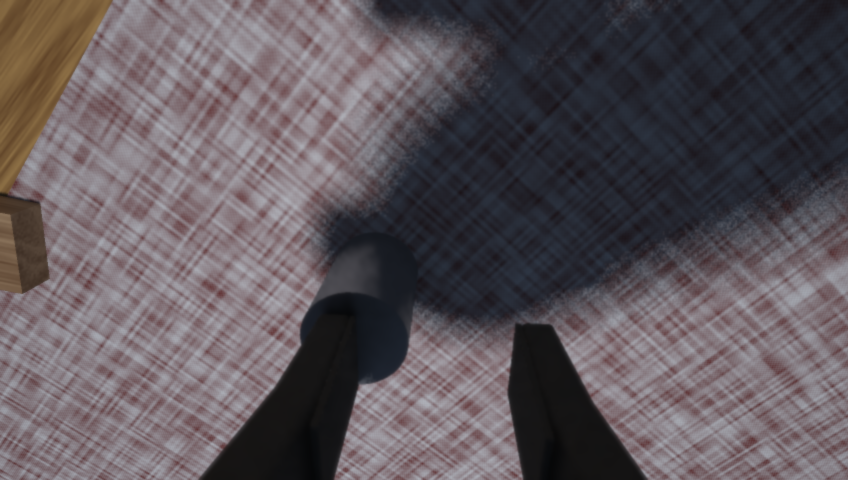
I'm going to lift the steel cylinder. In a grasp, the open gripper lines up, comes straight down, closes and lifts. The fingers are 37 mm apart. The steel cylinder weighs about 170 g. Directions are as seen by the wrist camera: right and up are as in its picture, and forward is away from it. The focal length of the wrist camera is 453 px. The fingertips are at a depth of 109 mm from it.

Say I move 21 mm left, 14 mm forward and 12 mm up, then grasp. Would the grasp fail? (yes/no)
no

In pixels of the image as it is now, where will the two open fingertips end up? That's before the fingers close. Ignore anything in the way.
(289, 296) and (424, 302)

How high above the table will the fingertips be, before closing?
24 mm

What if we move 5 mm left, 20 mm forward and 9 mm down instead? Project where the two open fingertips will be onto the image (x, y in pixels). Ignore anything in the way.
(349, 363) and (478, 370)

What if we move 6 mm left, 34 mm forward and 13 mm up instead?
(355, 284) and (472, 289)
